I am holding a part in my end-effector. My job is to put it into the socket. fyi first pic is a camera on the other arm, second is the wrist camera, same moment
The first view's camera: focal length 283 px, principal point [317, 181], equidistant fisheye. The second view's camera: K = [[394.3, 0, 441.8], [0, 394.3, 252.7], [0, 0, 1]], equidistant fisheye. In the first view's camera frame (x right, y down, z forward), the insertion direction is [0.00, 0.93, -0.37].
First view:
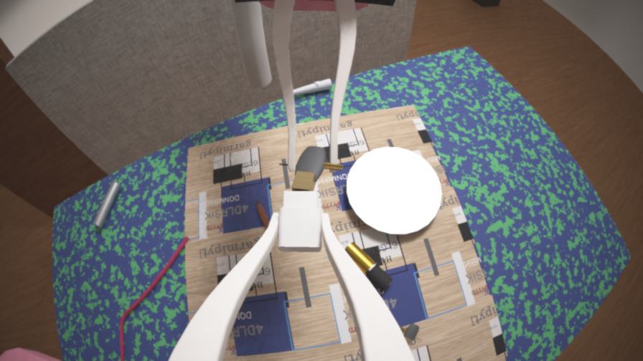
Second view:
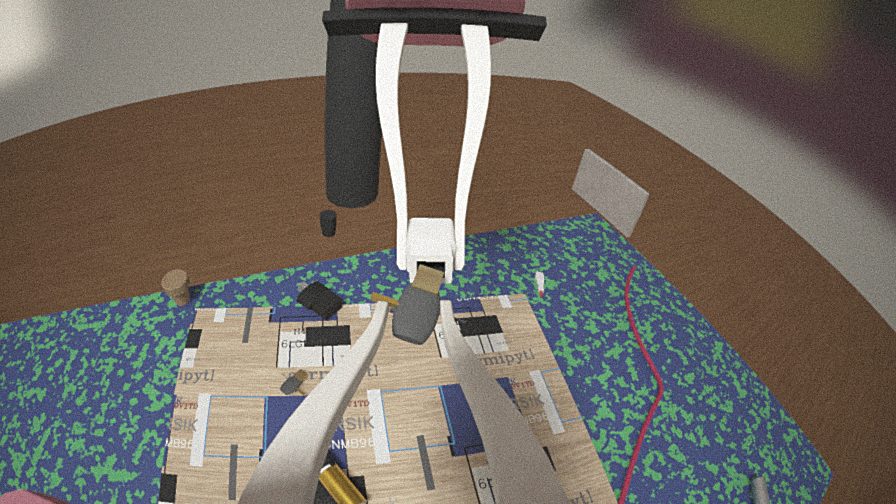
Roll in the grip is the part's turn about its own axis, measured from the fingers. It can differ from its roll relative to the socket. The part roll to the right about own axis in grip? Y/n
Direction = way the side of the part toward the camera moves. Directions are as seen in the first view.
No
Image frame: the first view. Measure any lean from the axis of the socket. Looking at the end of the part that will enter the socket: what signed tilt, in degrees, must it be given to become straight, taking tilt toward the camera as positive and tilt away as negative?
-13°
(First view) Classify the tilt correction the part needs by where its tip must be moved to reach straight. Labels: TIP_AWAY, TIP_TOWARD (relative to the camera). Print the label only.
TIP_AWAY
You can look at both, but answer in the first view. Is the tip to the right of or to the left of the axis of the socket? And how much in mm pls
0 mm
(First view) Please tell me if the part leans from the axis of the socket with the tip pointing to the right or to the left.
Left
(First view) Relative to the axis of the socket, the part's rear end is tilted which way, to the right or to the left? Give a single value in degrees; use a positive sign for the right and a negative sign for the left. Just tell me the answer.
+15
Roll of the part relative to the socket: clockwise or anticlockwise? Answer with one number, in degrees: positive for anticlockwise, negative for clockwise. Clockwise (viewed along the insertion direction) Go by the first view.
-12
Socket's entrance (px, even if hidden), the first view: [300, 195]
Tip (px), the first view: [301, 192]
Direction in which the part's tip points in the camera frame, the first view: [-0.24, 0.79, -0.57]
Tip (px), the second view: [430, 273]
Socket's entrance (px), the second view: [430, 269]
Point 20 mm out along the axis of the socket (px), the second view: [431, 307]
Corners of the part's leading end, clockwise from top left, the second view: [420, 264], [443, 272], [440, 281], [417, 274]
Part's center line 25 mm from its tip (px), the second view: [409, 333]
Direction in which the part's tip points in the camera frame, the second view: [0.23, -0.70, 0.68]
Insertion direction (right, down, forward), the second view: [-0.03, -0.54, 0.84]
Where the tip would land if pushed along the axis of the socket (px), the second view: [430, 270]
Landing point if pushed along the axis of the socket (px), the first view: [301, 195]
